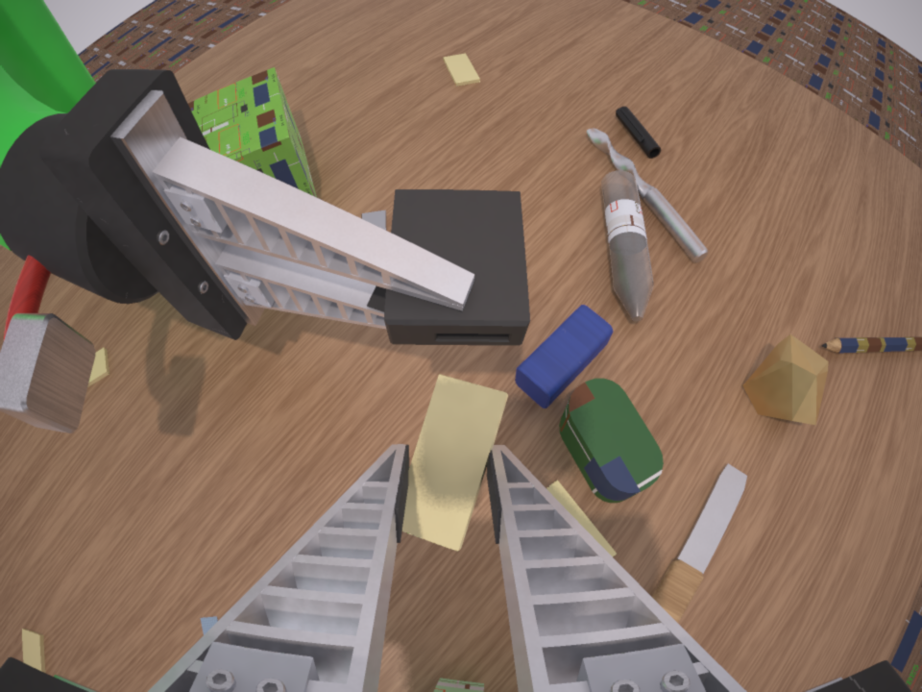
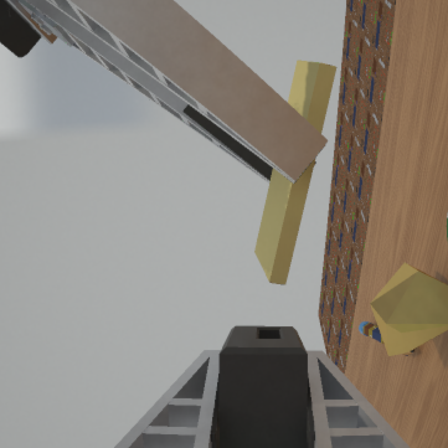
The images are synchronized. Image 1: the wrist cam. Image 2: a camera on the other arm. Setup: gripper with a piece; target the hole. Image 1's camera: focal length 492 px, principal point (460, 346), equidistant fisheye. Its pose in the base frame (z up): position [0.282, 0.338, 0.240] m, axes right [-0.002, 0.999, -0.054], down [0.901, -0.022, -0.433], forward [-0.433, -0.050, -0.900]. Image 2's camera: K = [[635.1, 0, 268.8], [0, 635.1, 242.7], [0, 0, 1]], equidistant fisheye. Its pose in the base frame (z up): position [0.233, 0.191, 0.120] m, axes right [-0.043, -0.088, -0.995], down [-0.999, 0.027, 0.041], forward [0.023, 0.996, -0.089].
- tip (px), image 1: (473, 384)
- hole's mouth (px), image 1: (472, 337)
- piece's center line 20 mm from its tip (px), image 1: (453, 450)
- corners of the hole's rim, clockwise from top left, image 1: (436, 334), (509, 334), (508, 341), (436, 340)
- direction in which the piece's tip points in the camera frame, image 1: [0.29, -0.94, 0.18]
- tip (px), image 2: (268, 267)
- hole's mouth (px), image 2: (269, 332)
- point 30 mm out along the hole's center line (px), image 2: (270, 200)
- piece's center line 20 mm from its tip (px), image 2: (288, 182)
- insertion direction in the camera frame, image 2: [-0.01, 1.00, -0.03]
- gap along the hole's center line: 14.8 mm
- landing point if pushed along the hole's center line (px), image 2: (268, 332)
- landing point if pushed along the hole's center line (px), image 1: (473, 337)
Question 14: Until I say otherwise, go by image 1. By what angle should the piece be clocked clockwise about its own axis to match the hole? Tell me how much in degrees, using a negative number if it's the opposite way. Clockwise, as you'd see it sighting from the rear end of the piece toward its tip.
12
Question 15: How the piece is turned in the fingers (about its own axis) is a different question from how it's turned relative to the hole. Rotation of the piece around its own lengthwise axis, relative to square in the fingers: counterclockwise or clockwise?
counterclockwise
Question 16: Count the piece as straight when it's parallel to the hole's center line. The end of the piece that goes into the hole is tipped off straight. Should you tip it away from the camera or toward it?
away
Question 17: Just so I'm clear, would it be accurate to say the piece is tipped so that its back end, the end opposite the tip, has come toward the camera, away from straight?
No
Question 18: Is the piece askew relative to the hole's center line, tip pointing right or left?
right
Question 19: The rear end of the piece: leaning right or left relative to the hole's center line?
left
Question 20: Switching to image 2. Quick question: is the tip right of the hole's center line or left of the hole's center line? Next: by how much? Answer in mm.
0.3 mm left
